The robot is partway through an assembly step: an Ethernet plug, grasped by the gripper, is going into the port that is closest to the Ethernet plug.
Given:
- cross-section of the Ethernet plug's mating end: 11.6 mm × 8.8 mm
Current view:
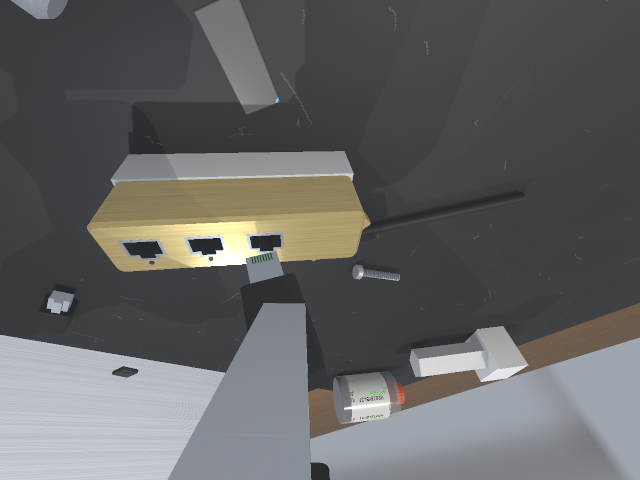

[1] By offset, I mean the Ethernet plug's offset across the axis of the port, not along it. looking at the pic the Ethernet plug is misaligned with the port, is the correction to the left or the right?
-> to the right

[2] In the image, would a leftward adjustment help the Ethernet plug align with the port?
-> No

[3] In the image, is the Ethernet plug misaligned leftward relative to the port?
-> Yes

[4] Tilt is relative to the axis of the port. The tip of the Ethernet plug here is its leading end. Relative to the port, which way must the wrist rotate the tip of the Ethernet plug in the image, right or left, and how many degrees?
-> Right, 11 degrees

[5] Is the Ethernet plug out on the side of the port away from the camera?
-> No

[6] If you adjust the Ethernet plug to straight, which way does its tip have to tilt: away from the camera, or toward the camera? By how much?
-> Toward the camera, 4 degrees

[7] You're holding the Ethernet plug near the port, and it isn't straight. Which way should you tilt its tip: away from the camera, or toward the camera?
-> toward

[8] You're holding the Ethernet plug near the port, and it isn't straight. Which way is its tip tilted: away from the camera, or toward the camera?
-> away
